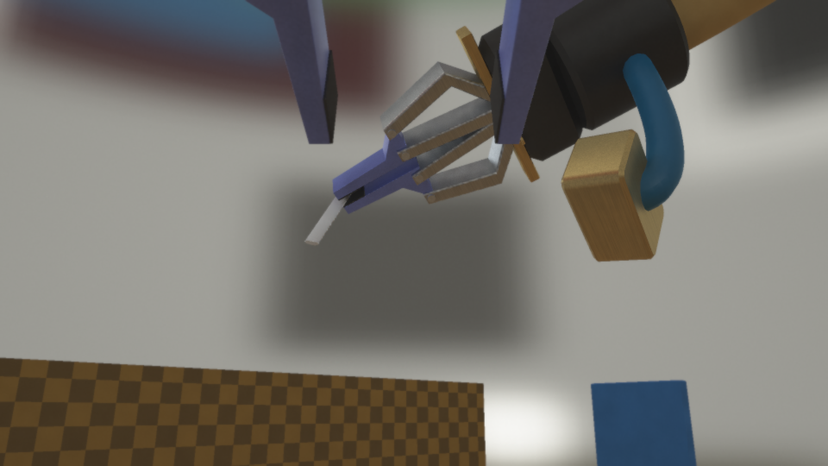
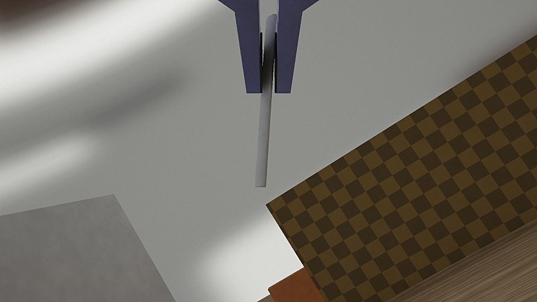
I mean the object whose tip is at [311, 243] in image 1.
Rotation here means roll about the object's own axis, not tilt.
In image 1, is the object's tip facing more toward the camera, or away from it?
Toward
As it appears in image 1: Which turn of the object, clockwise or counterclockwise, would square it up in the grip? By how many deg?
Counterclockwise, 23°
